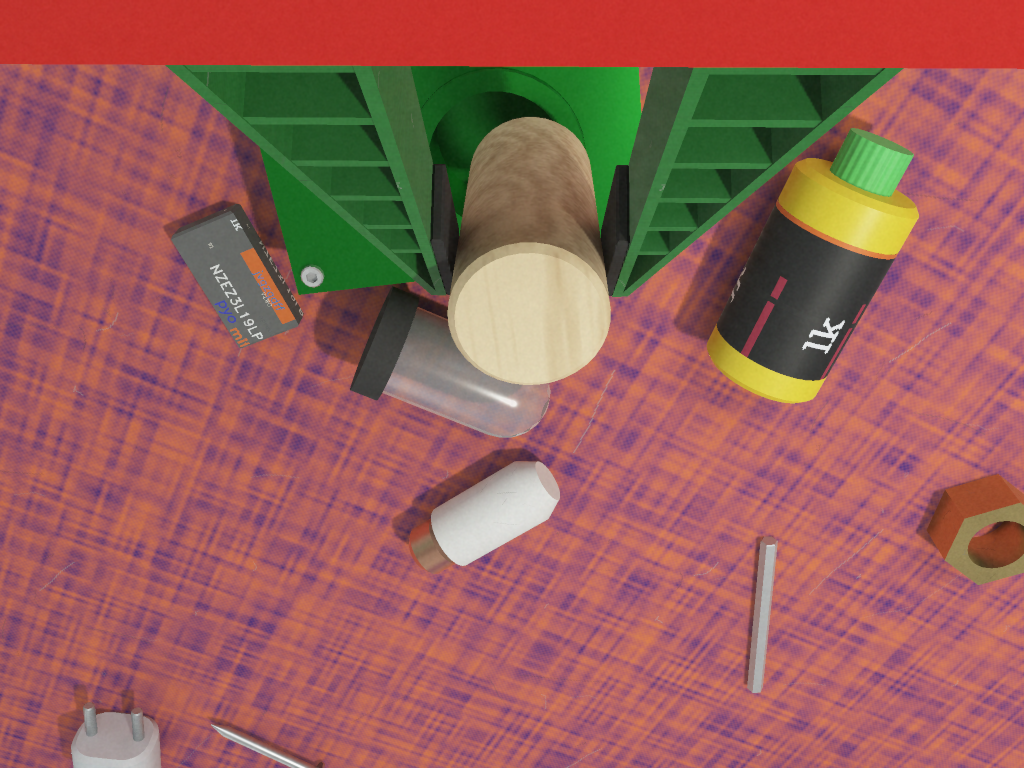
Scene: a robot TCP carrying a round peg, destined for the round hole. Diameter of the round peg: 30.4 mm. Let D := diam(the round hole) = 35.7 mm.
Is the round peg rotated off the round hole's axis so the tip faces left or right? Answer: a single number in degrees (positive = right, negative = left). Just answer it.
0
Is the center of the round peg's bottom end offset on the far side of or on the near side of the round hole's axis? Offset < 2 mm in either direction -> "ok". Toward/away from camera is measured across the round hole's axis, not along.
ok
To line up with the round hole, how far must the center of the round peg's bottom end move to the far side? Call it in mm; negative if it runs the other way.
-0.3
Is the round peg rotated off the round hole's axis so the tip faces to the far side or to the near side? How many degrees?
Near side, 4°
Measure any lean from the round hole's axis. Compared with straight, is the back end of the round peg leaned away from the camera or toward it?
Away from the camera
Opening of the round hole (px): [496, 161]
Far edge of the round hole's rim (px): [495, 226]
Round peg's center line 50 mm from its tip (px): [529, 263]
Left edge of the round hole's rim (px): [428, 159]
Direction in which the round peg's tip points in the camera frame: [0.02, -0.55, 0.83]
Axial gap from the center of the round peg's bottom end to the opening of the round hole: 9.8 mm
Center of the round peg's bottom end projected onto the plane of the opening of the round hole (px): [530, 163]
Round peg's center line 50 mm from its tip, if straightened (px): [532, 248]
